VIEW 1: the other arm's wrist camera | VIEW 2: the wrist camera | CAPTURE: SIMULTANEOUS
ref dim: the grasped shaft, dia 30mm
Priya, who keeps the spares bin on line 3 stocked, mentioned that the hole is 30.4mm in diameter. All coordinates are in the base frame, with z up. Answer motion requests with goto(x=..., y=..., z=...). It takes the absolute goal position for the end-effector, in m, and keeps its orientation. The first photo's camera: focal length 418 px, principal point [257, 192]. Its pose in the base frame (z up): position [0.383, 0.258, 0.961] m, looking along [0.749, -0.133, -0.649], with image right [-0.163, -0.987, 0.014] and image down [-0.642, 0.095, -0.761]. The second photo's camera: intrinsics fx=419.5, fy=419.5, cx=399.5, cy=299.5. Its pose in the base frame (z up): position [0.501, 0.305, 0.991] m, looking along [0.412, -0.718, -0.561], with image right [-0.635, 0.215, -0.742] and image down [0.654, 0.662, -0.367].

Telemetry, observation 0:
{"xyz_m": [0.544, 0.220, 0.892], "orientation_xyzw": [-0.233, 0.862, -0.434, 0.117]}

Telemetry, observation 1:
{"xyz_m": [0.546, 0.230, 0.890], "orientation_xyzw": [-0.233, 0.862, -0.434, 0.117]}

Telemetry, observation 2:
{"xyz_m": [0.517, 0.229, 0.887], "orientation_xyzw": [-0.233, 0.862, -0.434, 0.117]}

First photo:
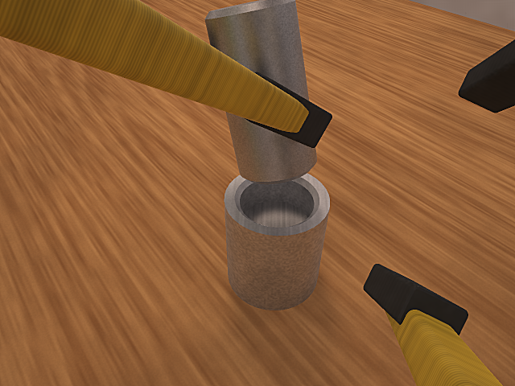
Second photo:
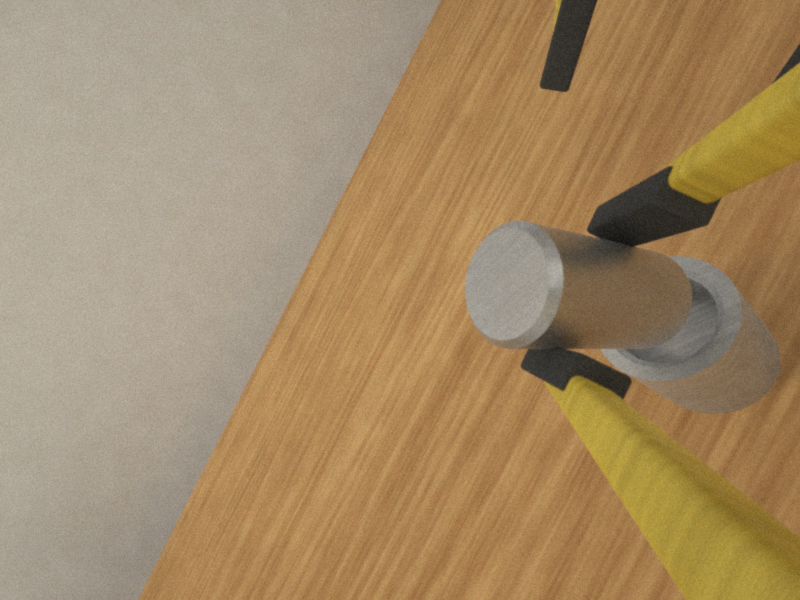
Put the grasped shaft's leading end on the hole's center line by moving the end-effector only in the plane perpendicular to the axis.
goto(x=0.517, y=0.229, z=0.887)
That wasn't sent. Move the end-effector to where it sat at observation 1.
goto(x=0.546, y=0.230, z=0.890)
